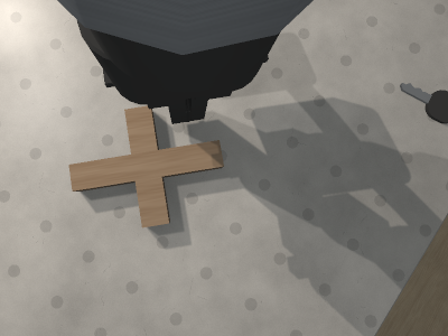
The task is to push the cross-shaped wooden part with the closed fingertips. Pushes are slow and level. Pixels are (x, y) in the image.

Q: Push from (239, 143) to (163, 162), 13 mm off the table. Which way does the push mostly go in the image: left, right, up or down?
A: left

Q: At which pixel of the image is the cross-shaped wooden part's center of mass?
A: (147, 166)

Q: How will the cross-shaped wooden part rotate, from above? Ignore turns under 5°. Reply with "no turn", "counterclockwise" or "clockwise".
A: no turn
